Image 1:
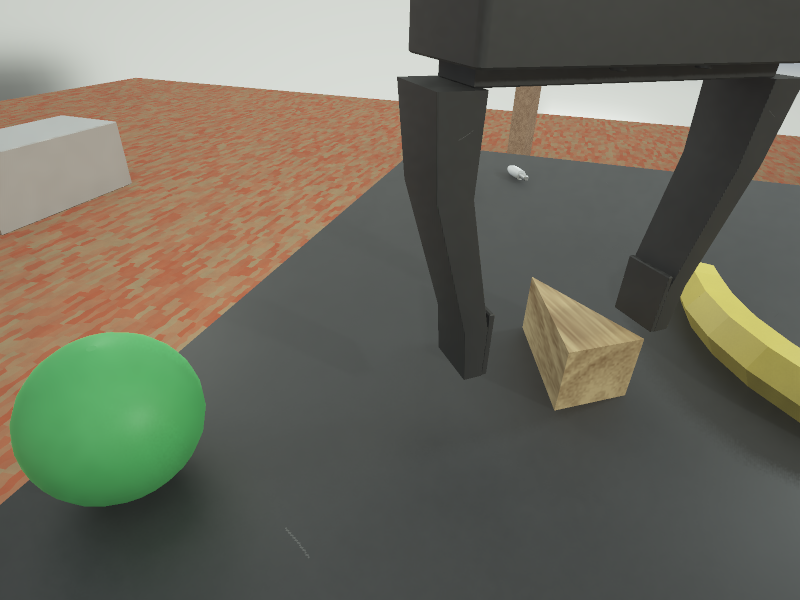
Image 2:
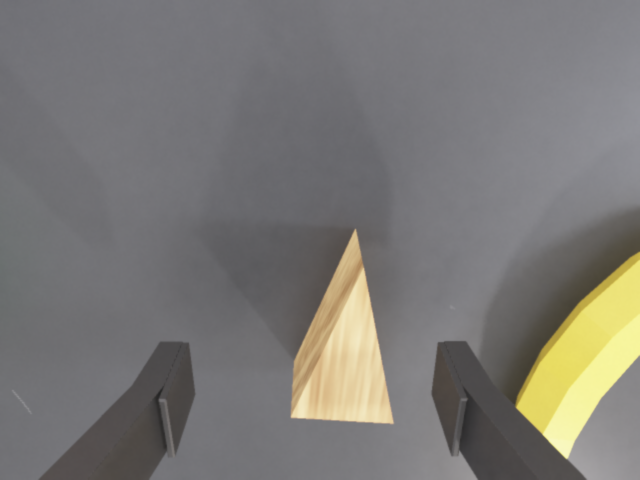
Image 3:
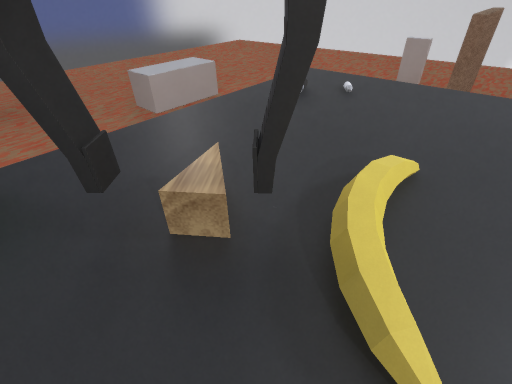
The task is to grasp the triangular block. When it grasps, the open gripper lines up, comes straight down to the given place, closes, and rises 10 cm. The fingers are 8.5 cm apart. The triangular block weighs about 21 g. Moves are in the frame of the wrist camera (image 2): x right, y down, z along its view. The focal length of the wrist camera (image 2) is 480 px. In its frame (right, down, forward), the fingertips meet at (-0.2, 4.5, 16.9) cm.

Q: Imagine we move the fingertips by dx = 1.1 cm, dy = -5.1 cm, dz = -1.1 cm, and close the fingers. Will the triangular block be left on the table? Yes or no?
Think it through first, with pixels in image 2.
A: Open fingertips: (218, 220) and (476, 221)
Their height above the table: 1.5 cm
Way in: clear.
The fingers overlap it by 1.7 cm from their tips.
Width at the pads: 0.0 cm
Once gripped, the pads press on it about 15° from head-on.
Weight: about 21 g
Center of mass: (345, 346), 4.0 cm horizontally from the middle of where it's gripped
The pads can hold that.
Answer: No

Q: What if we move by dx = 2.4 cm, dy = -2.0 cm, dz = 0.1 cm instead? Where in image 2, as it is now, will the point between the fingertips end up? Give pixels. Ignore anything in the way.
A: (381, 311)

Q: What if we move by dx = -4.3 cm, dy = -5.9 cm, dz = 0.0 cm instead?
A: (191, 201)

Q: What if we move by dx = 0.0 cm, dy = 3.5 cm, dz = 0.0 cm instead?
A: (313, 468)
